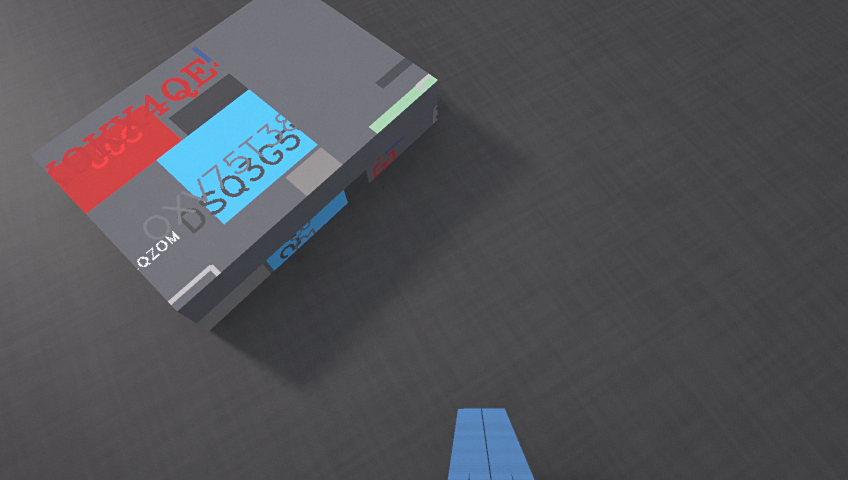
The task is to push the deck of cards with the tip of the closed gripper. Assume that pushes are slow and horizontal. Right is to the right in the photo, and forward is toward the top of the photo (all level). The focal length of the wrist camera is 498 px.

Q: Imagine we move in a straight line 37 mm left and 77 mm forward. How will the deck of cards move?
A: It slides, and turns counterclockwise by about 25° (seen from above).

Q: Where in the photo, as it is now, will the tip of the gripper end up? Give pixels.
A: (325, 105)
